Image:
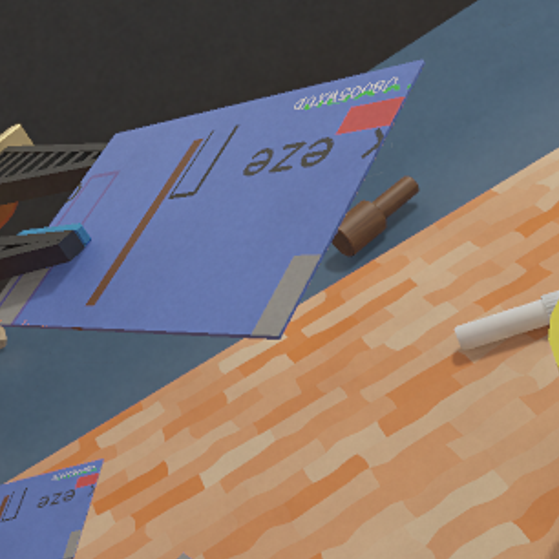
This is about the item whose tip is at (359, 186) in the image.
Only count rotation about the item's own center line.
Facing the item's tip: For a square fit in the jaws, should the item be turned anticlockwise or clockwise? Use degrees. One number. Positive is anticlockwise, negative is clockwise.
-12.4
